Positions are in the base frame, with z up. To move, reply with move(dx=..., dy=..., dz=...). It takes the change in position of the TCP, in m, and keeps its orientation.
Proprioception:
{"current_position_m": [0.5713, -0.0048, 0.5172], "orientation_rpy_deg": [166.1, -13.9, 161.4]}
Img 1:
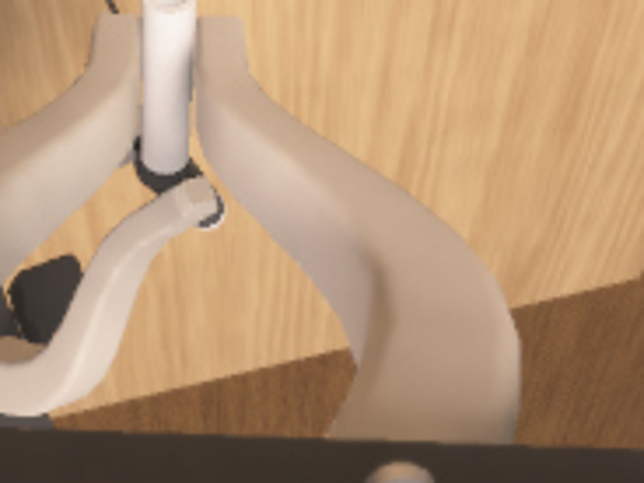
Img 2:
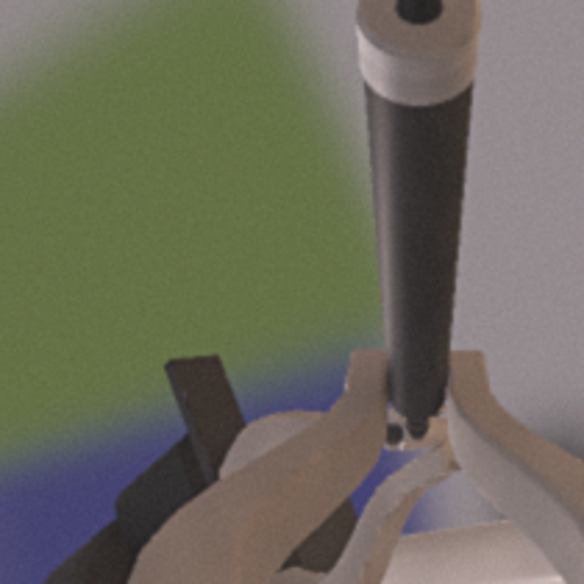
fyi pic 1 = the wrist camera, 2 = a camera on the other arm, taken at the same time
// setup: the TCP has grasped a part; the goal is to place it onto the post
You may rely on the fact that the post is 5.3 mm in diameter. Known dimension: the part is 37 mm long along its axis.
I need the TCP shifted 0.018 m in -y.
move(dx=0.0000, dy=-0.0180, dz=0.0000)
